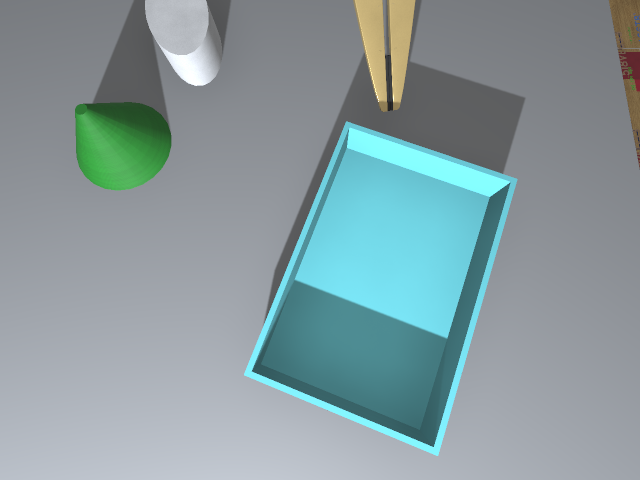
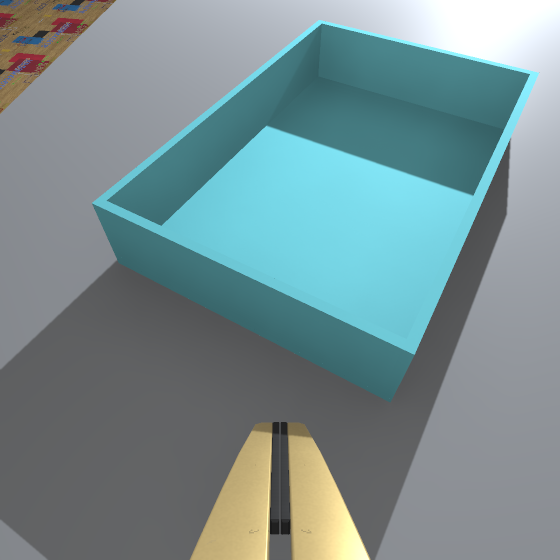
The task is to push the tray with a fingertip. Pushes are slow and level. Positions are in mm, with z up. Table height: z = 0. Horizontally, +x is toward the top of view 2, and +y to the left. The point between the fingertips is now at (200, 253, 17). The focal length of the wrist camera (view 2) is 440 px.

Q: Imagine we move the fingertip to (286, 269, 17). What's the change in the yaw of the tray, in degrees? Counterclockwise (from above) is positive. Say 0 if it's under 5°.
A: -12
